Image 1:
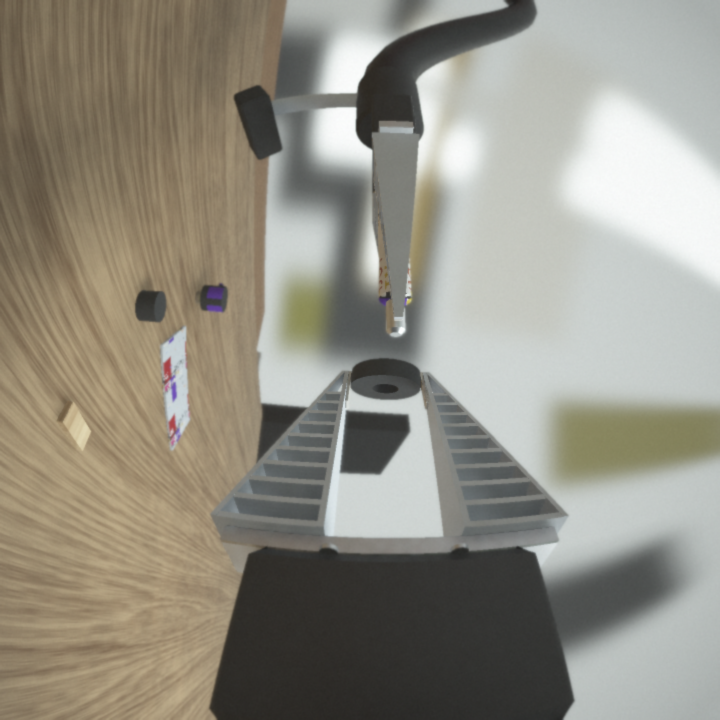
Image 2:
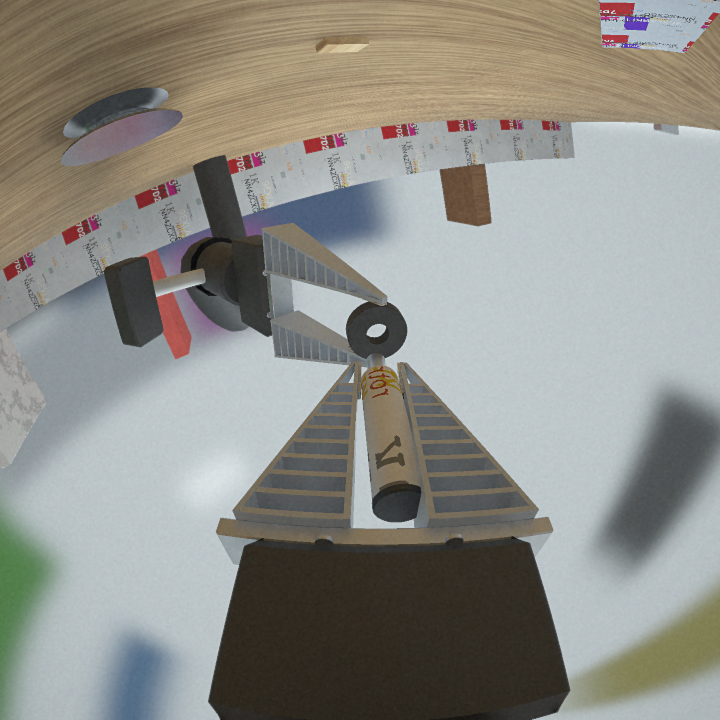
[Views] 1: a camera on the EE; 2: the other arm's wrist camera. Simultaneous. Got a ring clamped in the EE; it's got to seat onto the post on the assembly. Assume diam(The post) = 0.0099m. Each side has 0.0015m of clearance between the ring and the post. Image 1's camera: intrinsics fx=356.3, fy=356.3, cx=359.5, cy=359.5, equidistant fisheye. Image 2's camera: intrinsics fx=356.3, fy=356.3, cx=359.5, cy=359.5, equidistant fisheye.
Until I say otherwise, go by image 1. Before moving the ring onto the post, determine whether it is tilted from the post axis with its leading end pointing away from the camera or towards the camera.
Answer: away
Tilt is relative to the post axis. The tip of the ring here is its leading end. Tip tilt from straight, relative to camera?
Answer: 6° away from the camera.
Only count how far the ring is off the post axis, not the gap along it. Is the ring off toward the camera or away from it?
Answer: away
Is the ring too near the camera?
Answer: No
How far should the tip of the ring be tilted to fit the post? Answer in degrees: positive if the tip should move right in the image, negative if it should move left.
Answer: -2°
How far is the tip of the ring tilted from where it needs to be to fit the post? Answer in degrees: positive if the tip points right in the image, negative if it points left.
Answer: +2°
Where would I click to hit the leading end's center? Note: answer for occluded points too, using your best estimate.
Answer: [386, 372]
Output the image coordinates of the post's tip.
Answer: [395, 334]
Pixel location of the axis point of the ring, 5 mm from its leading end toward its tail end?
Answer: [385, 382]
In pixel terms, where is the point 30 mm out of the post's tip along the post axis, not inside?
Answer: [396, 391]
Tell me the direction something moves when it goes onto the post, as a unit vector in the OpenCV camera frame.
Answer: [0.02, -0.94, 0.33]
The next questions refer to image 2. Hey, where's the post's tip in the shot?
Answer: [375, 359]
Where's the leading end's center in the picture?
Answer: [377, 334]
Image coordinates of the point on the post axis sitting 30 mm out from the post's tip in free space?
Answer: [370, 334]
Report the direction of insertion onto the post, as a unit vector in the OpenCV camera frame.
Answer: [0.05, 0.50, -0.87]
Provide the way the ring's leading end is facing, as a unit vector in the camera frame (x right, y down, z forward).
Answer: [0.15, 0.53, -0.83]
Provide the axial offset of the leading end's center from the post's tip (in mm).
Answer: 19.4
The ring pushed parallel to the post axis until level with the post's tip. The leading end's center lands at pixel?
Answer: [381, 350]
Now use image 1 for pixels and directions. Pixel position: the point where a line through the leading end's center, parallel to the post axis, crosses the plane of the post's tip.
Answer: [385, 336]
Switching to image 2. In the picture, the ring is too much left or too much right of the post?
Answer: Too much right
